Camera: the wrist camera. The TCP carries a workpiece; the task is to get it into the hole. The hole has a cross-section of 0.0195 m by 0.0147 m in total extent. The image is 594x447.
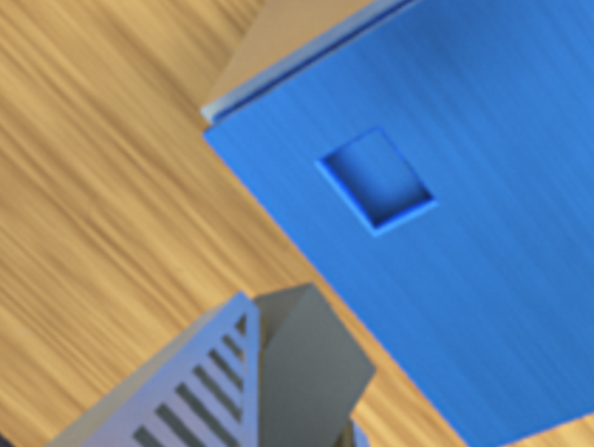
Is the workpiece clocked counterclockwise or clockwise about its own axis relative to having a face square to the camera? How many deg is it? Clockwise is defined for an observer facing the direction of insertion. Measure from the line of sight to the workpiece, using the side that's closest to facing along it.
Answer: 30° clockwise
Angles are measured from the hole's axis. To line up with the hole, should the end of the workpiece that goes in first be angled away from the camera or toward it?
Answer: away
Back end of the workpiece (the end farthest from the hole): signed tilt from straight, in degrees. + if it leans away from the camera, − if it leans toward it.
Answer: 10°
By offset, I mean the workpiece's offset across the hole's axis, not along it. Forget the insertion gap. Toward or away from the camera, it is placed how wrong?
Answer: Too much toward the camera
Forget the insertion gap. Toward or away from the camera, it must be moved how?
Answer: Away from the camera
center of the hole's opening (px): (376, 183)
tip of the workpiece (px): (317, 329)
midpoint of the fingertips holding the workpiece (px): (287, 376)
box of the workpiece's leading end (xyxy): [262, 282, 374, 372]
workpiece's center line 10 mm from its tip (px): (286, 375)
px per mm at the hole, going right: 5.1
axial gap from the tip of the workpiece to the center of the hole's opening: 47 mm
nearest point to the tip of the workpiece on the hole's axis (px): (334, 345)
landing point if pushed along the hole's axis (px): (363, 169)
